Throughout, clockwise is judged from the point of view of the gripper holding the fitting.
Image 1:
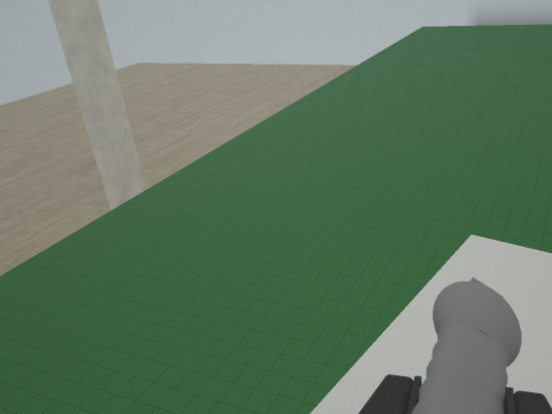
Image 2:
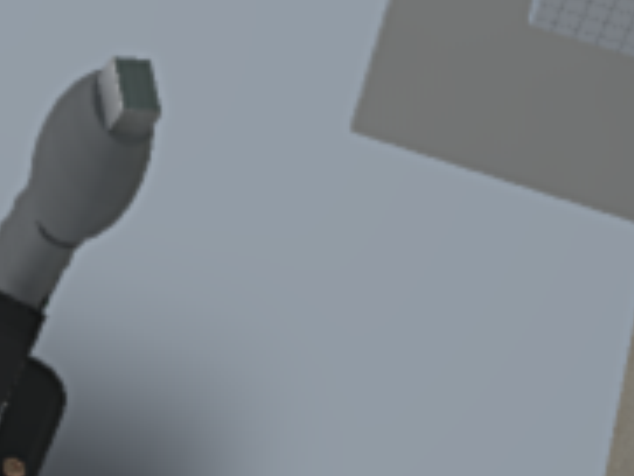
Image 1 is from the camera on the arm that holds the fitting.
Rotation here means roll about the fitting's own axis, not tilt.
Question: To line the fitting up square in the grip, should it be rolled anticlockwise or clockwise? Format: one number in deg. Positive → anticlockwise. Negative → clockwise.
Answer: 29.2
